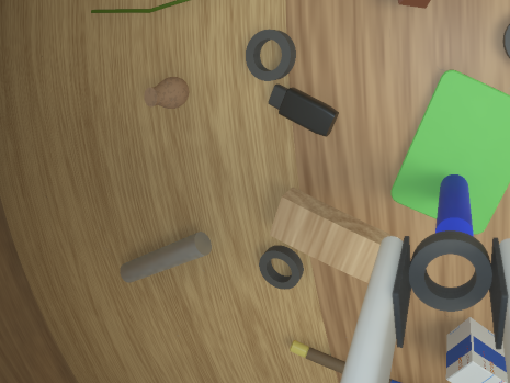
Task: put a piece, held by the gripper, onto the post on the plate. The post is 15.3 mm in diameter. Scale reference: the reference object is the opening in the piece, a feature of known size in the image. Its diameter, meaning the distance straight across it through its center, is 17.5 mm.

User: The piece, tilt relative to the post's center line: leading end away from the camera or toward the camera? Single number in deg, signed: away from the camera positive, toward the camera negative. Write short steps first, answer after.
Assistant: If it were straight, the piece would be seen about 30° from end-on
It's seen about 27° from end-on
Its rear end leans 30 - 27 = 3° toward the camera, so its leading end points away from the camera
=> +3
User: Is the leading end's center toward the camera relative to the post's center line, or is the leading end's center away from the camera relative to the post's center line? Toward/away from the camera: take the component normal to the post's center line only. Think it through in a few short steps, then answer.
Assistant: Leading end at [450, 266], post at [454, 234]
Gap along the axis ≈ 21.7 mm
Pushed straight on, it lands at [451, 239]
Its miss has a component of 4.4 px away from the camera
Scale that way ≈ 2.22 px/mm
Offset = 4.4 / 2.22 = 2.0 mm
=> Away
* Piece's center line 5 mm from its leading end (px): [450, 272]
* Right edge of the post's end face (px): [473, 235]
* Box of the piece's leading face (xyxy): [411, 230, 490, 299]
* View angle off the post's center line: 26 deg
